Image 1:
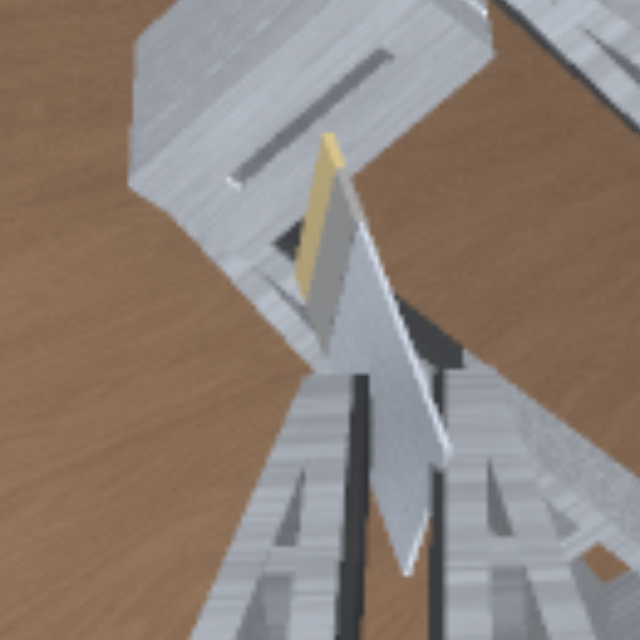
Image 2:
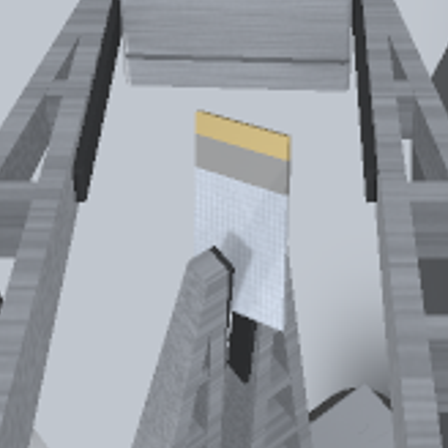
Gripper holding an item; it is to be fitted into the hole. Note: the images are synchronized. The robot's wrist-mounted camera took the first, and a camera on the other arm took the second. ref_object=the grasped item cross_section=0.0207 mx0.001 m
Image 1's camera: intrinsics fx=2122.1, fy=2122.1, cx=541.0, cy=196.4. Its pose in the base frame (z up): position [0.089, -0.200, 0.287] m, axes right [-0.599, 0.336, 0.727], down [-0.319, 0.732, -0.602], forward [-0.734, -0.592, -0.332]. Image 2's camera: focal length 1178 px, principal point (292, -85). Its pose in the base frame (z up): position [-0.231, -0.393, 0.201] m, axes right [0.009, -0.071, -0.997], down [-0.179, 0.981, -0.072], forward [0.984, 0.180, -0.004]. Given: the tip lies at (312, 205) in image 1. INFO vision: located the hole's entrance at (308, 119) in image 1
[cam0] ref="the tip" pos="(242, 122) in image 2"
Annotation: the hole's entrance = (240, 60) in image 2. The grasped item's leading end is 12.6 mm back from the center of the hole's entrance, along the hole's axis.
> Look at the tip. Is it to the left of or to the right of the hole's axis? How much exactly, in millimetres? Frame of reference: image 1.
0.0 mm
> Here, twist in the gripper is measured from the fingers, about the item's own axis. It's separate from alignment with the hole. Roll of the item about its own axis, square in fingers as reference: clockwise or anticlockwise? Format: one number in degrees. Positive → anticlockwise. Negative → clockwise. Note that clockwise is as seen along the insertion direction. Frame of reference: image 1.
-13.2
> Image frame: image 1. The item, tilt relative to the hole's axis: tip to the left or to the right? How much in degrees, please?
Left, 14.4 deg
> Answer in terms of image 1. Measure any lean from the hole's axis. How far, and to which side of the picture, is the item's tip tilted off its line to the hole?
14.4° to the left
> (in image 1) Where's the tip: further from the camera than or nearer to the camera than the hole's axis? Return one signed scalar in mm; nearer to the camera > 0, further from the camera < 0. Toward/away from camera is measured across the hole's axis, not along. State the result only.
0.0
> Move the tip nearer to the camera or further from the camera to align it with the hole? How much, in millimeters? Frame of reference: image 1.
0.0 mm
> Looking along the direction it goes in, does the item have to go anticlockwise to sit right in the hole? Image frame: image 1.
No
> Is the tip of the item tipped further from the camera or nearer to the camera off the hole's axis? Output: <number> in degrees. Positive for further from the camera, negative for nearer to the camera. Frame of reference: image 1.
-13.5
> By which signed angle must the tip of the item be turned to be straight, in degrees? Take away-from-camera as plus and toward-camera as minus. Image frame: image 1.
+13.5°
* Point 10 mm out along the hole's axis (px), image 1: (311, 187)
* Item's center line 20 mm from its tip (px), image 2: (239, 236)
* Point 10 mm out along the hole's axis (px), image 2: (241, 110)
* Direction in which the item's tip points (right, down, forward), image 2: [0.03, -0.99, -0.12]
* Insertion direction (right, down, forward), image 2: [0.00, -0.90, -0.44]
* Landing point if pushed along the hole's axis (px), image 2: (241, 60)
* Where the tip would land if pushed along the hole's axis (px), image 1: (308, 119)
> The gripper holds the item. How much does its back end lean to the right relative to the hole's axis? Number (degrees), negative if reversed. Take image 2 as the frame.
-2.6
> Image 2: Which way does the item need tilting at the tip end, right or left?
Left
